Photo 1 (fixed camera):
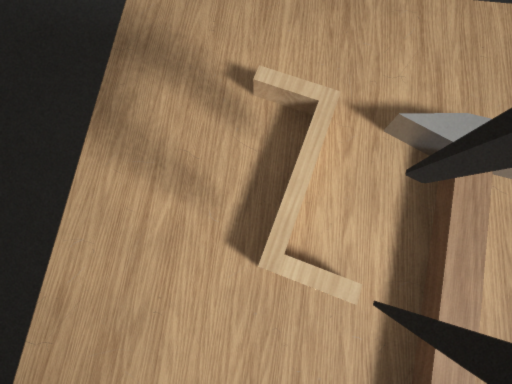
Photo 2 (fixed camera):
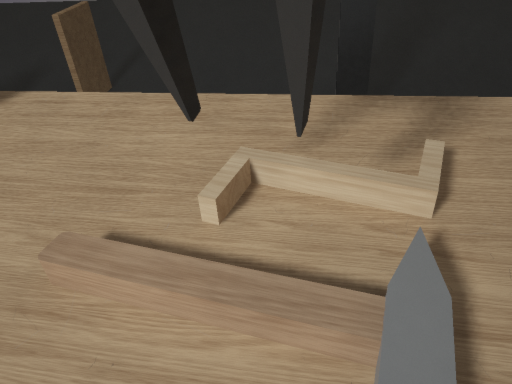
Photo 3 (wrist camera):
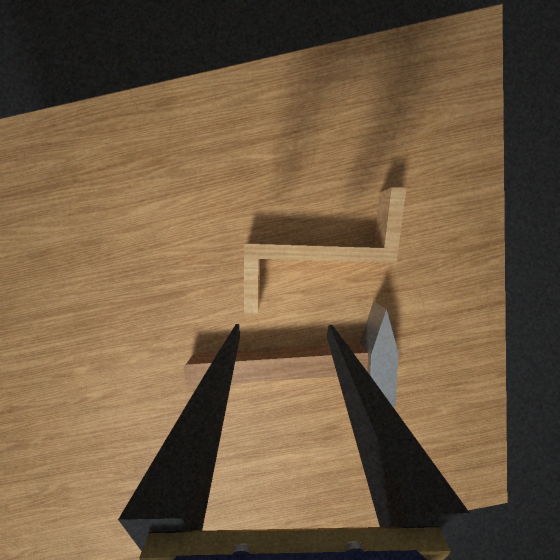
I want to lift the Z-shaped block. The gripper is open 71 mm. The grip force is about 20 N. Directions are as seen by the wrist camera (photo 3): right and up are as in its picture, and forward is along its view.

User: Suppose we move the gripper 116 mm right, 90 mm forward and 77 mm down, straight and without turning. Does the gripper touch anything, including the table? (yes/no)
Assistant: yes

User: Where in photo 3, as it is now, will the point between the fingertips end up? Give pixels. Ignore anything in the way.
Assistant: [376, 375]

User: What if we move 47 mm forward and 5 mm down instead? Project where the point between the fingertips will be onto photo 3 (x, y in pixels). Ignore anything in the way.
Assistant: [283, 323]

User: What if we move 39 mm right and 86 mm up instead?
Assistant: [332, 223]
